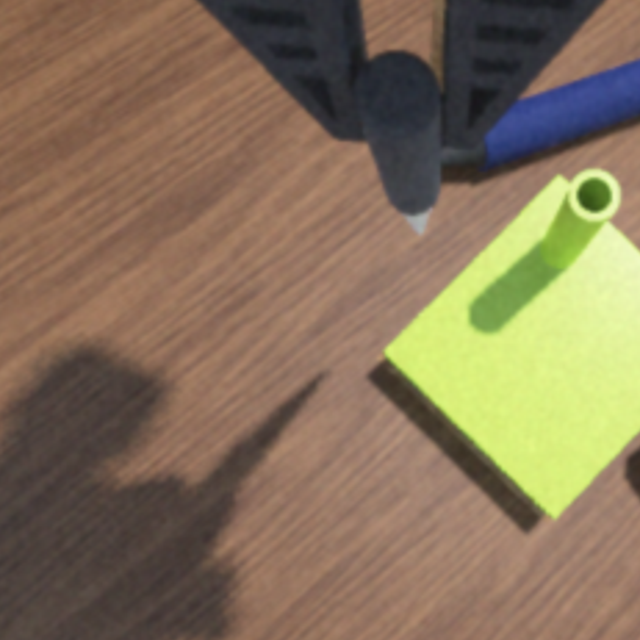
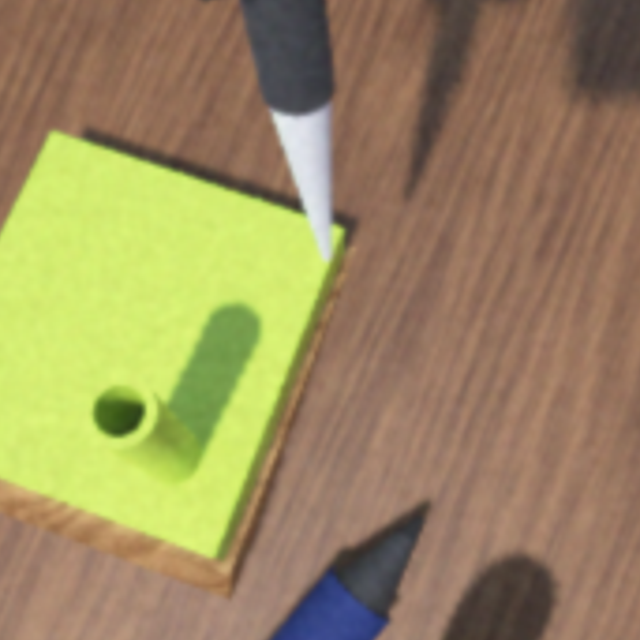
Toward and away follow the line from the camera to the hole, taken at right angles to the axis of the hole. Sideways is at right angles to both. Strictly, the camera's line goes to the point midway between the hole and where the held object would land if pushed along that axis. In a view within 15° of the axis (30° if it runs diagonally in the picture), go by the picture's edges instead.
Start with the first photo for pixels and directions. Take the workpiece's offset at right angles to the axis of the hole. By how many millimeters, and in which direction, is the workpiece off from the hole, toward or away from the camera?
22.2 mm toward the camera
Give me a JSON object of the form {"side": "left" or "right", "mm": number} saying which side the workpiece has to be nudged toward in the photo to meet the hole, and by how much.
{"side": "right", "mm": 37.6}
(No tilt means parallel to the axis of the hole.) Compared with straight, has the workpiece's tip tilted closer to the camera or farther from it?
Farther from the camera.
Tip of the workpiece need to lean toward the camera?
Yes
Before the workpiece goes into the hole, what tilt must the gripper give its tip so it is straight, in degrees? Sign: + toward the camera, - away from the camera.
+7°
